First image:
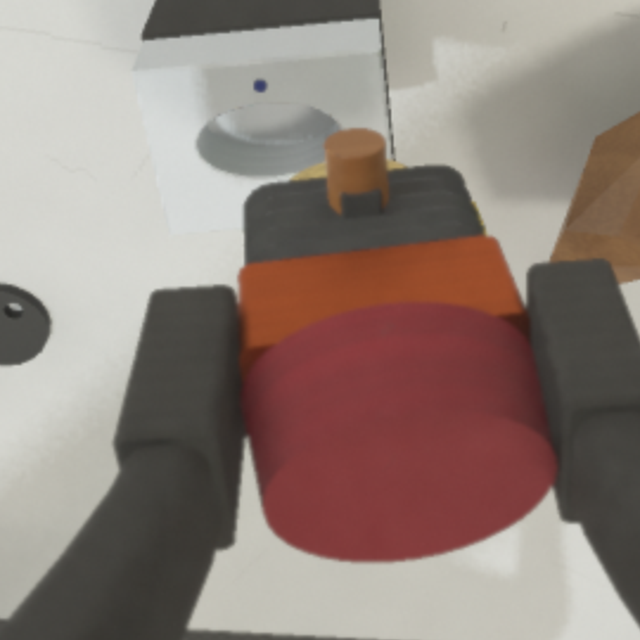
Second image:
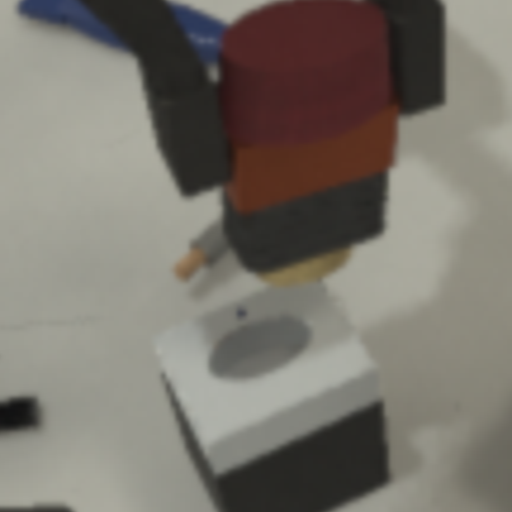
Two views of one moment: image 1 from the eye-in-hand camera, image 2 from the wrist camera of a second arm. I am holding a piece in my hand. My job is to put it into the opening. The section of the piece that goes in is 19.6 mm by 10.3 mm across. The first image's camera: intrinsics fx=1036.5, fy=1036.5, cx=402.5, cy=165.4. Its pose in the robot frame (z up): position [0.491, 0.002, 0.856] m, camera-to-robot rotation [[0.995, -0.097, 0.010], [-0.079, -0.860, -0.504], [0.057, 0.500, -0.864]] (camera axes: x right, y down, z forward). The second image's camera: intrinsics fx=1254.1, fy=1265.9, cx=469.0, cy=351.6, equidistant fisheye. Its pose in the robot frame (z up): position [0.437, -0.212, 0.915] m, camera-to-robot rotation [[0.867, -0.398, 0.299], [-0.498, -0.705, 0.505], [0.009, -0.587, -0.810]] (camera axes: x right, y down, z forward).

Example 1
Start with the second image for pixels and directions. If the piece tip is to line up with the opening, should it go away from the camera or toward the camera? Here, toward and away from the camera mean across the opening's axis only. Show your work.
The second image: leading end at (304, 262), opening at (260, 347)
The first image: leading end at (349, 189), opening at (269, 141)
Let g be the gap along the axis, d the offset away from the second image's camera, and s the offset to the right in the second image
s ≈ 11.1 mm
In the second image it looks 13.4 mm out along the axis: 0.6 g + 0.8 d - 0.03 s = 13.4
In the first image it looks 5.1 mm out along the axis: 0.48 g - 0.87 d + 0.05 s = 5.1
Solving: g = 17.2 mm, d = 4.3 mm
=> Toward

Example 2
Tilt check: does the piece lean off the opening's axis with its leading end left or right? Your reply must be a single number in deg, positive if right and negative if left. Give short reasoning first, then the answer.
Leading end at (304, 262)
50 mm back along its center line: (303, 45)
If it were straight, that would be at (276, 54)
The difference has a component of 28.5 px right
At about 6.42 px/mm, that's 28.5 / 6.42 = 4.4 mm
Its tail end leans asin(4.4 / 50) = 5° that way, so its leading end points left
=> -5

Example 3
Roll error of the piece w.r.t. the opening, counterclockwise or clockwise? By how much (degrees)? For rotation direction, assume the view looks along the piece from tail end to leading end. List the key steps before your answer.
Across its leading end, its midline runs from (258, 277) to (349, 247)
Matched to the opening, that would run from (259, 278) to (348, 246)
So it's rolled about 2° clockwise
=> Clockwise, 2°

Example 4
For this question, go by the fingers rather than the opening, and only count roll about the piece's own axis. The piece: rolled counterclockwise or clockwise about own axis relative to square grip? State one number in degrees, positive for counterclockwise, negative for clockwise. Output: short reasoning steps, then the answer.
Across its leading end, its midline runs from (258, 277) to (349, 247)
Square in the fingers, that would run from (258, 277) to (349, 247)
So it's rolled about 0°
=> 0

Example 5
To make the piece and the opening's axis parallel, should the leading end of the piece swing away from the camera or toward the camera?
Away

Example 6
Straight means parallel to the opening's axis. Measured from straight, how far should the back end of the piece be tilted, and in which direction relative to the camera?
2°, toward the camera

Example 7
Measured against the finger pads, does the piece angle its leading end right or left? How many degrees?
Left, 5°
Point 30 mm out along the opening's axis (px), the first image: (256, 258)
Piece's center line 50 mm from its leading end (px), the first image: (407, 467)
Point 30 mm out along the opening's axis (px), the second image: (239, 244)
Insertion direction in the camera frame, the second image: [-0.01, 0.59, 0.81]
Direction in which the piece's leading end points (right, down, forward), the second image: [-0.09, 0.62, 0.78]
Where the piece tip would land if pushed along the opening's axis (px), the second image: (313, 319)
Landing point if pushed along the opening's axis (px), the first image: (348, 129)

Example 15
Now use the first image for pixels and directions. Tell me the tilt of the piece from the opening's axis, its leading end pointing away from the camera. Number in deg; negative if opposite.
1
